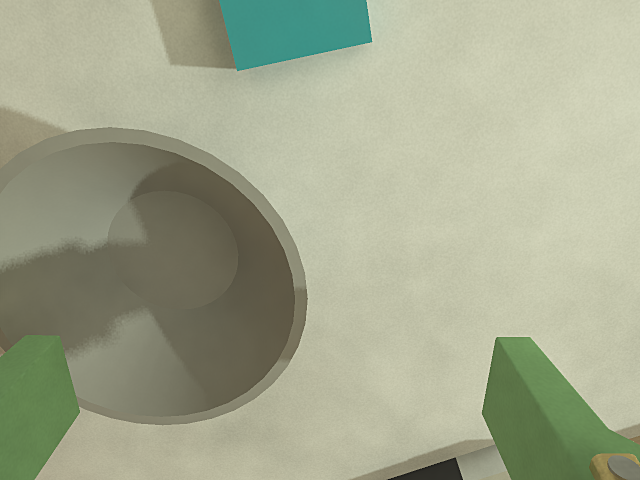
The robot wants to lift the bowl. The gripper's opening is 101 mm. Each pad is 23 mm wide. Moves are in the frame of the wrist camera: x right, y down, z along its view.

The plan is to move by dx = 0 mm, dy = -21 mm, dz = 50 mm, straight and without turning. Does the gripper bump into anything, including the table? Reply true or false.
true

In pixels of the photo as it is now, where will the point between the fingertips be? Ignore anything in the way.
(292, 273)
